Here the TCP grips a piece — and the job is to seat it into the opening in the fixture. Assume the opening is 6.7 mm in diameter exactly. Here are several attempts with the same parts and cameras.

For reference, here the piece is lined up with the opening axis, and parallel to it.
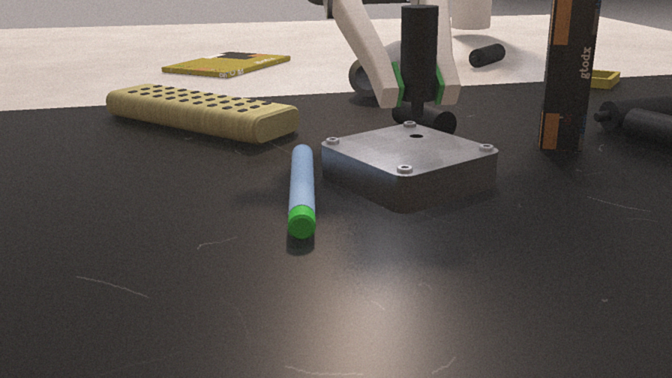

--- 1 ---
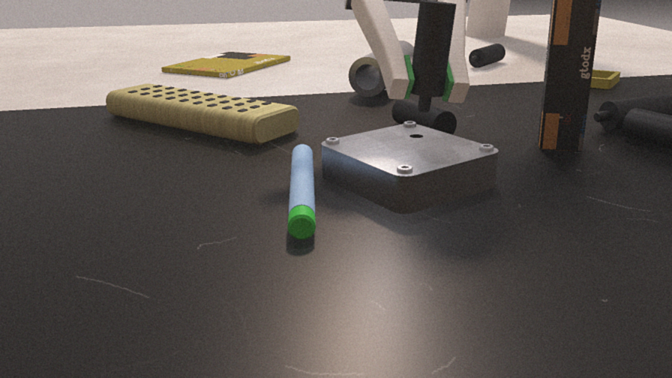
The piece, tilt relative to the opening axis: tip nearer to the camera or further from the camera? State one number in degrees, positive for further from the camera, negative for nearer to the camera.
-2
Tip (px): [423, 111]
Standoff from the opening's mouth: 11 mm

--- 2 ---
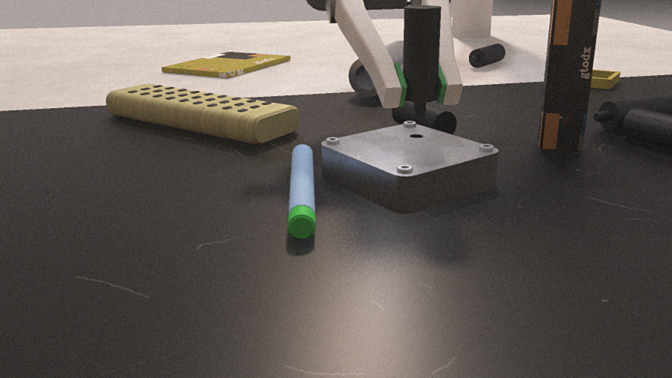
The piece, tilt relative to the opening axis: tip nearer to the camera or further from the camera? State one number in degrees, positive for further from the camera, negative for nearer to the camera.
0
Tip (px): [419, 116]
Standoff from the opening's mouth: 9 mm

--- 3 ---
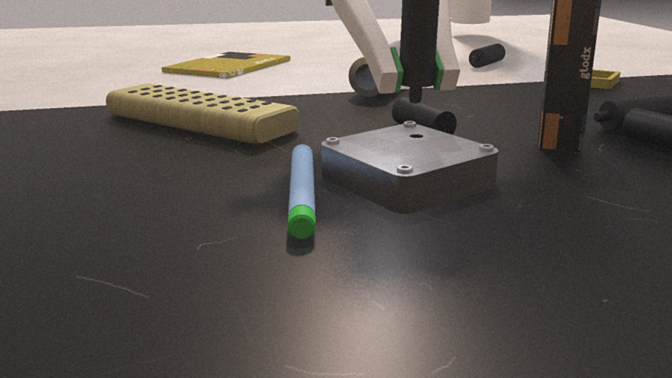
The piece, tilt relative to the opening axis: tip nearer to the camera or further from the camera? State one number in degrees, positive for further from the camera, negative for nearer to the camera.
0
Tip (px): [415, 102]
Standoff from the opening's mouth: 16 mm

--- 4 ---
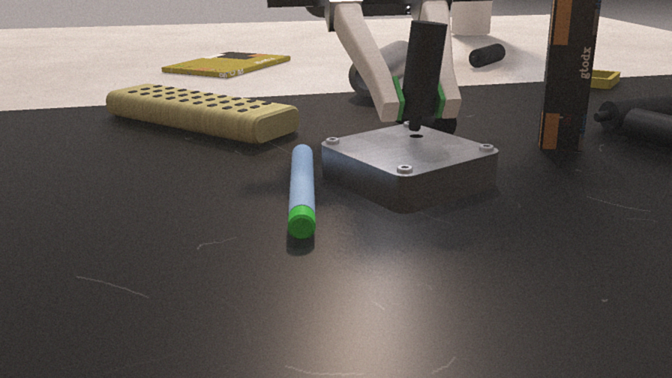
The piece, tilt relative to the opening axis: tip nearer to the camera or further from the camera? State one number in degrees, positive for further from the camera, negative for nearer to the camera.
-2
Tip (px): [414, 130]
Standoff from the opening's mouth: 2 mm

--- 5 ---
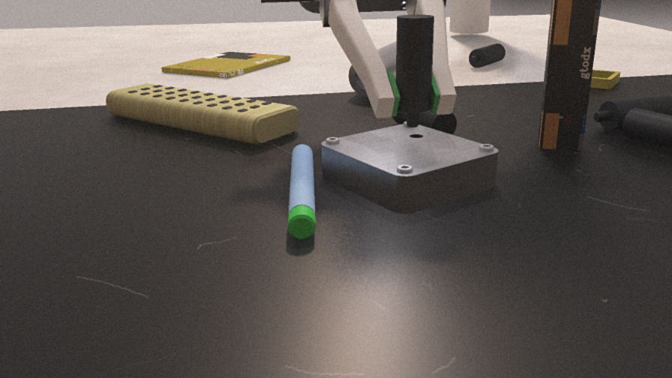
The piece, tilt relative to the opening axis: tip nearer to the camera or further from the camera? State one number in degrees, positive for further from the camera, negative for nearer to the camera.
0
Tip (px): [412, 126]
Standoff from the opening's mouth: 5 mm

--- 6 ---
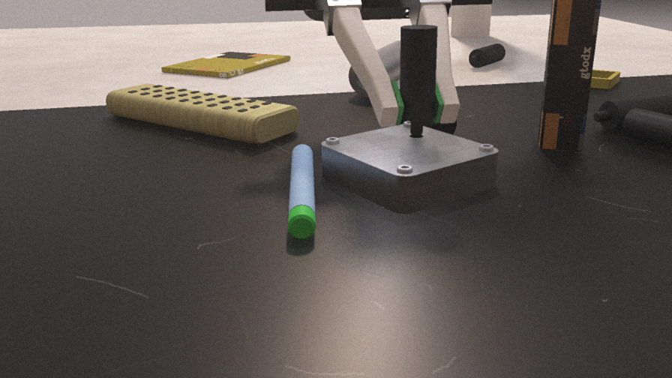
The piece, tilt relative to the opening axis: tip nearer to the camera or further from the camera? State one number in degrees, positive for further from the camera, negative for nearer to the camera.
0
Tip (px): [416, 134]
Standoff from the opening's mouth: 1 mm

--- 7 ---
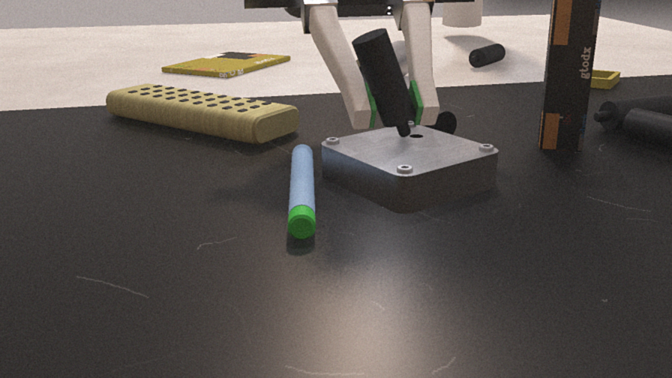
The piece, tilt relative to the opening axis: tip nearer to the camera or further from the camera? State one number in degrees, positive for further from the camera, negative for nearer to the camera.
8
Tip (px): [405, 134]
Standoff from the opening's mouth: 1 mm
